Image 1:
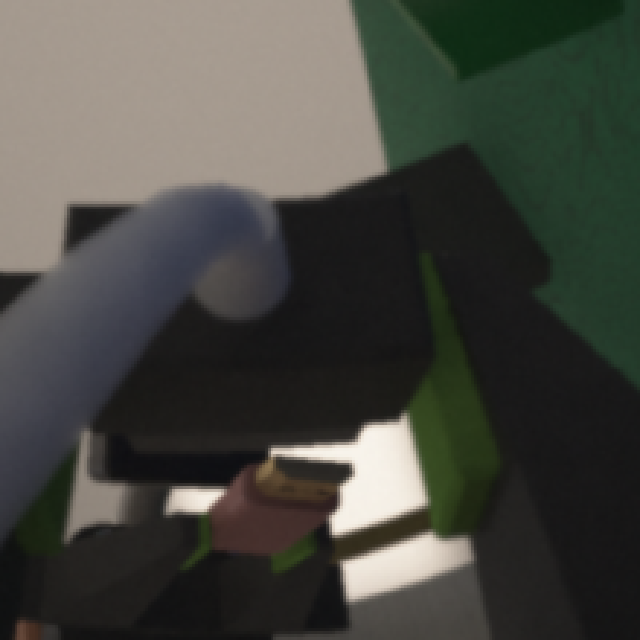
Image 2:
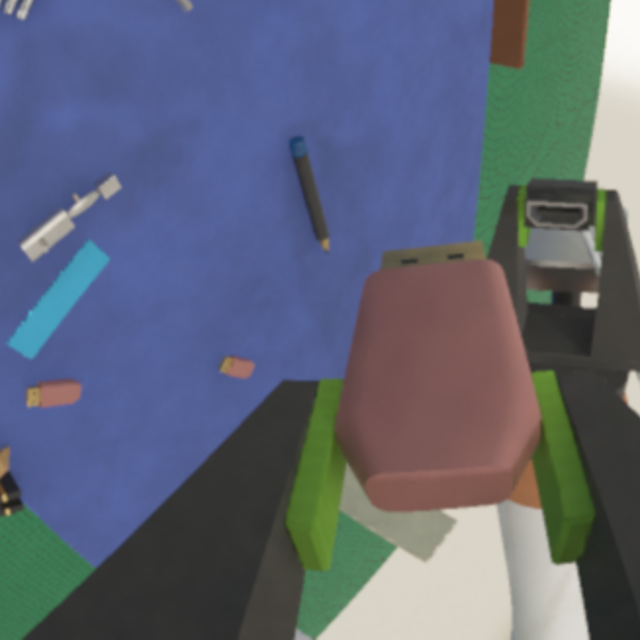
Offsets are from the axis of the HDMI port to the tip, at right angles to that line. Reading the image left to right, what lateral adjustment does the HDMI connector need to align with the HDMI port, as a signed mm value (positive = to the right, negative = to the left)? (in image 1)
-8.7 mm
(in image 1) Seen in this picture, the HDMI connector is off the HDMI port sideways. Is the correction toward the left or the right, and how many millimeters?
Toward the left, 8.7 mm
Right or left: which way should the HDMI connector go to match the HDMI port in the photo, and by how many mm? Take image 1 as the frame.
Left, 8.7 mm
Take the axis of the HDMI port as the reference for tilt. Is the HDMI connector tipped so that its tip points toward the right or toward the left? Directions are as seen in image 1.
Its tip points toward the right.
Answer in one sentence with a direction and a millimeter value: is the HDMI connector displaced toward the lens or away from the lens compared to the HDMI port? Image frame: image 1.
It is displaced 11.2 mm away from the lens.
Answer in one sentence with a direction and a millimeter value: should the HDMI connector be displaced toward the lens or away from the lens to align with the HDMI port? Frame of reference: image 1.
It should be displaced 11.2 mm toward the lens.
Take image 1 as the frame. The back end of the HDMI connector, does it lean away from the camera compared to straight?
No
